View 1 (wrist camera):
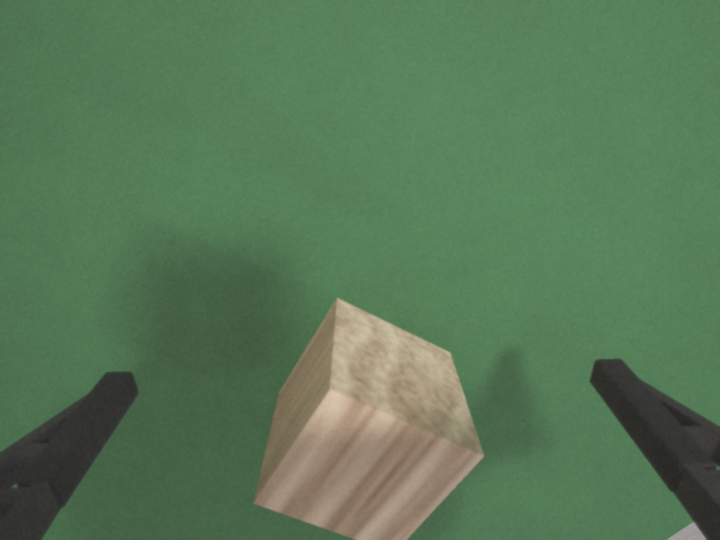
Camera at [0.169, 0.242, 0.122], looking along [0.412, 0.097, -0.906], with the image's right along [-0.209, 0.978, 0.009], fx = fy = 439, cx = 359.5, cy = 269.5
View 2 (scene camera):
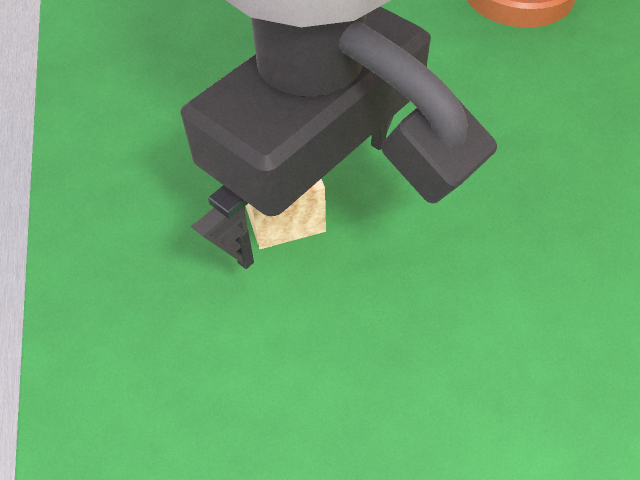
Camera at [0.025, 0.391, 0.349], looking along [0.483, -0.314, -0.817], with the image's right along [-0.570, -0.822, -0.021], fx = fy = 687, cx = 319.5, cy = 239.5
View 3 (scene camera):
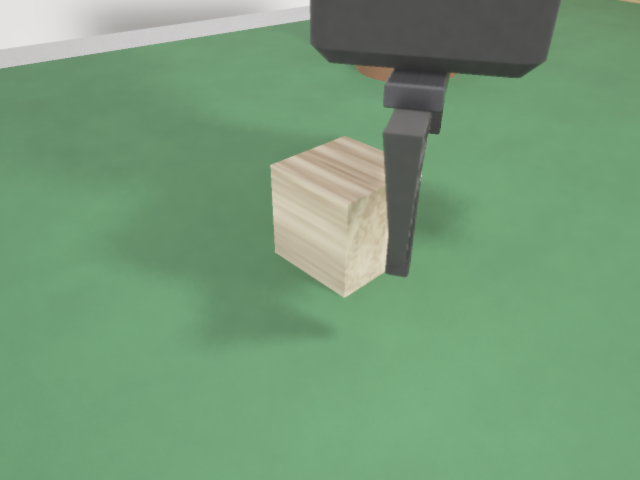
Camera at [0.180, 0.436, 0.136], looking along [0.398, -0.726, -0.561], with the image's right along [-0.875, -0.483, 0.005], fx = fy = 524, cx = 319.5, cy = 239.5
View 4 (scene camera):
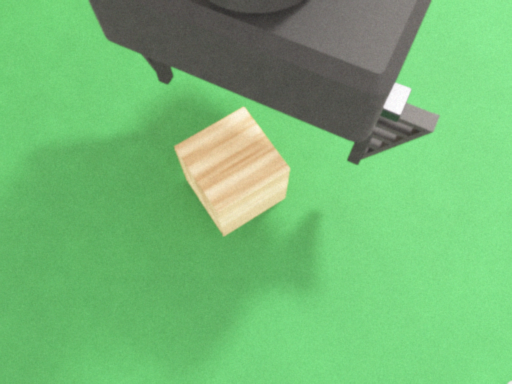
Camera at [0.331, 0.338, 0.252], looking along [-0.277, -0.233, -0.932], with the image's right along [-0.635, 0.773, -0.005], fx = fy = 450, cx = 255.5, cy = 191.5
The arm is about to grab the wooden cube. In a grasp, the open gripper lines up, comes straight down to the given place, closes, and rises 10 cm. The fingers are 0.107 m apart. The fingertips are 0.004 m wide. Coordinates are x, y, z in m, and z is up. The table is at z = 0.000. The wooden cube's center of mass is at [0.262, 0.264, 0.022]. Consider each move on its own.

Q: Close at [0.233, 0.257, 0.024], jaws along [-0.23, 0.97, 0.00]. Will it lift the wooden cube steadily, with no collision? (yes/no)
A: no

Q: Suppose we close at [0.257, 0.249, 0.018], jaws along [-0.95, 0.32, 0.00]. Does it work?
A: Yes.

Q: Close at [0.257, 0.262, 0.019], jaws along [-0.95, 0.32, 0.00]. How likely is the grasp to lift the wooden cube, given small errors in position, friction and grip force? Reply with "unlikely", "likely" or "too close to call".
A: likely

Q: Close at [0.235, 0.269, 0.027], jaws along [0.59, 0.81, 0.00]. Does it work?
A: No.
